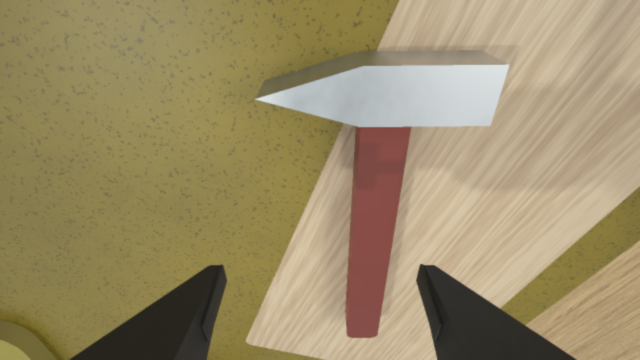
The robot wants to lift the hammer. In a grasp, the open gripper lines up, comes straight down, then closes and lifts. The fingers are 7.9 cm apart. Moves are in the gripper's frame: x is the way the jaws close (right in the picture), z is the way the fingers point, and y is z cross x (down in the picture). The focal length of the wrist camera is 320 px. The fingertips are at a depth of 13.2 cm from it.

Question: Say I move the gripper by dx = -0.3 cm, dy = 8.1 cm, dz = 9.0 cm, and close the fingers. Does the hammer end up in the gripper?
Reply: No

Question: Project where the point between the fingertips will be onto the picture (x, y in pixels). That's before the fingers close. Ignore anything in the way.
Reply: [317, 250]
